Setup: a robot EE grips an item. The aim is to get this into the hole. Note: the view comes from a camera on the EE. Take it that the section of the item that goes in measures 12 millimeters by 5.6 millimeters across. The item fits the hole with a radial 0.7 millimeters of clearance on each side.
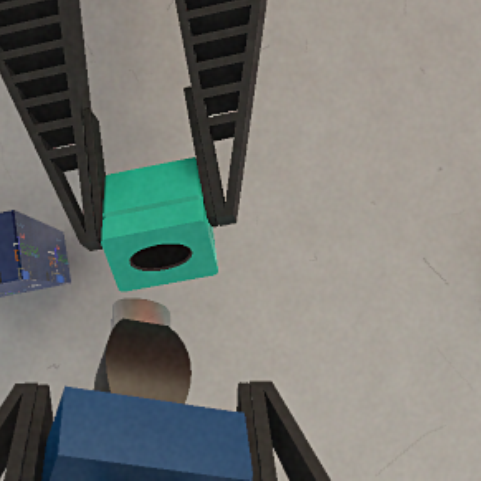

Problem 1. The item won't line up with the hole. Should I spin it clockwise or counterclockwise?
Spin it 29° counterclockwise.
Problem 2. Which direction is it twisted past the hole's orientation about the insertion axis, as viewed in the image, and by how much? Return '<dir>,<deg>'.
clockwise,29
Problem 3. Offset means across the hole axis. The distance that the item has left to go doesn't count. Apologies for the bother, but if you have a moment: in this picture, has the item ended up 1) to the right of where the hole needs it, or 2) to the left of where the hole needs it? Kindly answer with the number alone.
2
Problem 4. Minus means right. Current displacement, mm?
4.3 mm
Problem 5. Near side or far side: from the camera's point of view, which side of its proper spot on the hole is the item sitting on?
Near side
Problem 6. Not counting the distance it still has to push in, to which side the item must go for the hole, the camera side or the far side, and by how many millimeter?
To the far side, 2.4 mm.
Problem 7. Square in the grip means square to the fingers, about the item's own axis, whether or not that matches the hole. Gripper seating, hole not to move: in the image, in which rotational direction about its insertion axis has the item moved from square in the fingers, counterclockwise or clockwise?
Clockwise
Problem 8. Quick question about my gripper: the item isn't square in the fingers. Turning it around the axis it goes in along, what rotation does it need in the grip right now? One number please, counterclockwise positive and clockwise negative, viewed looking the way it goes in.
16°
